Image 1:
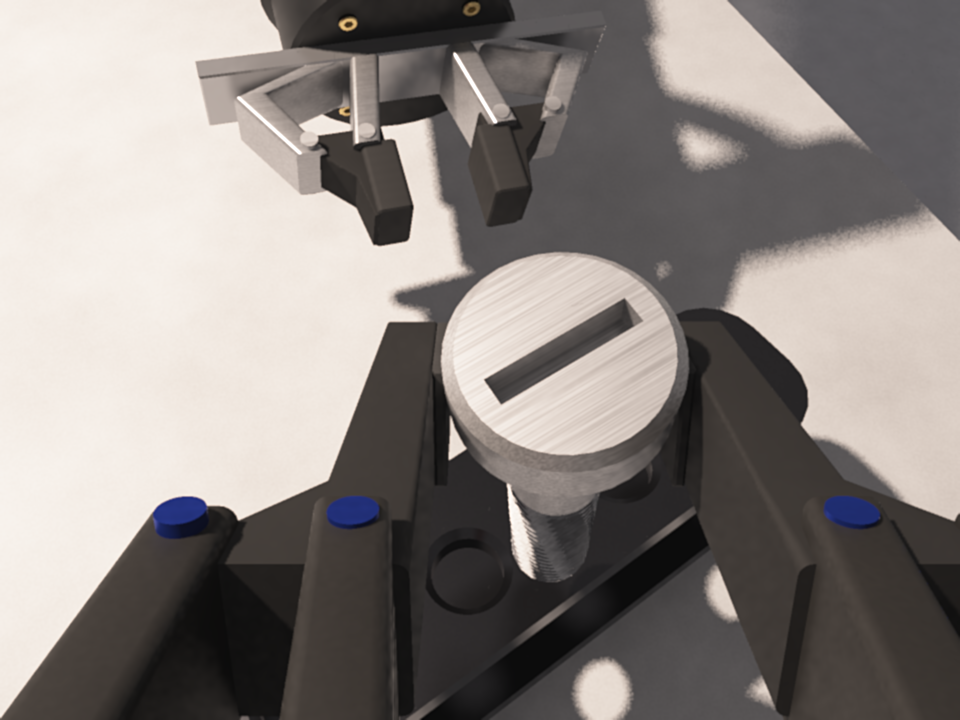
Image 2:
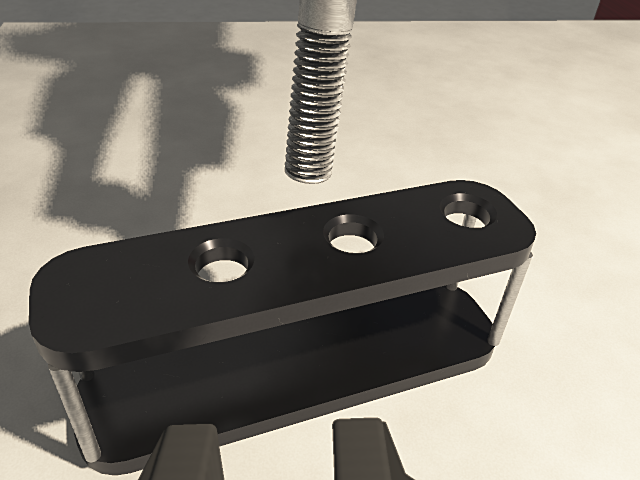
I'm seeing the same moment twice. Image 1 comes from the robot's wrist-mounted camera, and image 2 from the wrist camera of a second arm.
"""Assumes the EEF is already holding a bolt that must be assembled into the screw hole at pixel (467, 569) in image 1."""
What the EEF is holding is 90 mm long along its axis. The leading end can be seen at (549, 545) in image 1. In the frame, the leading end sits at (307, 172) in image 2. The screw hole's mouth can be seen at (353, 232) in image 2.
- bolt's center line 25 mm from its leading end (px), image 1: (552, 509)
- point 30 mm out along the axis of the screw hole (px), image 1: (464, 517)
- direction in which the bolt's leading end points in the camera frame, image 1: [0.05, 0.45, 0.89]
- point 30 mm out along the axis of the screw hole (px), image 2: (361, 156)
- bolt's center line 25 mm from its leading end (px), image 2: (316, 99)
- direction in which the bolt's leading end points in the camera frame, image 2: [-0.12, 0.82, 0.55]
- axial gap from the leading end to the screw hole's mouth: 19.2 mm
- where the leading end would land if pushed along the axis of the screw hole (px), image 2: (305, 219)
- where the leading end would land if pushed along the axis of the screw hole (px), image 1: (544, 577)
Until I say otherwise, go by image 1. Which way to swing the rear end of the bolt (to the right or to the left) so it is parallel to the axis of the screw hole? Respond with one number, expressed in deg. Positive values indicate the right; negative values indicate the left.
2.0
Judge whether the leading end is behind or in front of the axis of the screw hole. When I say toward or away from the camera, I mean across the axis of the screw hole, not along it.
in front
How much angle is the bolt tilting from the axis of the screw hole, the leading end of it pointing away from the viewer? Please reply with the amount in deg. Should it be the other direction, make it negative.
6.5
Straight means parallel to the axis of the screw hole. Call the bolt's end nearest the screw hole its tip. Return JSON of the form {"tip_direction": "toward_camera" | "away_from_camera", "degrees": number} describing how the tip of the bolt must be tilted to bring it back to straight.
{"tip_direction": "toward_camera", "degrees": 6.5}
